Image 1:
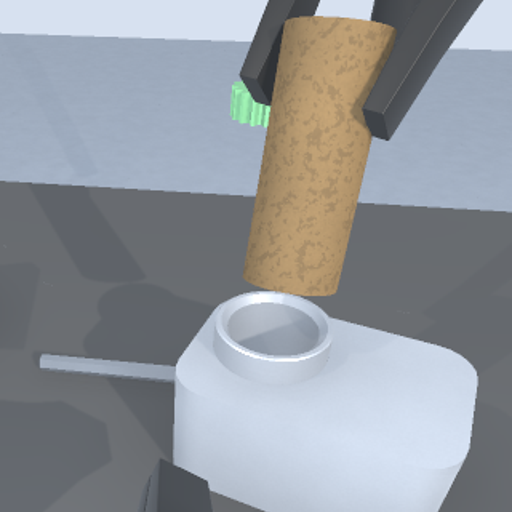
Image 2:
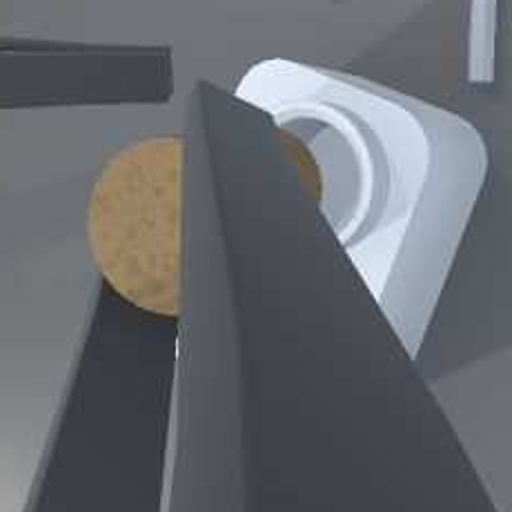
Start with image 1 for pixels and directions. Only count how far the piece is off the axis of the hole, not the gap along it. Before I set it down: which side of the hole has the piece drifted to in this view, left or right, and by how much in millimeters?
Right, 2.3 millimeters
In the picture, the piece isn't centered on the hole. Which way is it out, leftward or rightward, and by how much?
Rightward, 2.3 mm
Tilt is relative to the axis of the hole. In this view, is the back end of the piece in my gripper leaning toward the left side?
No
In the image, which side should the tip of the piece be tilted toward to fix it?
Right
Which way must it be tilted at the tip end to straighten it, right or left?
right
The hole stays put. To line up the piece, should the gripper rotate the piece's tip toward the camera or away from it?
Rotate the tip 19° away from the camera.
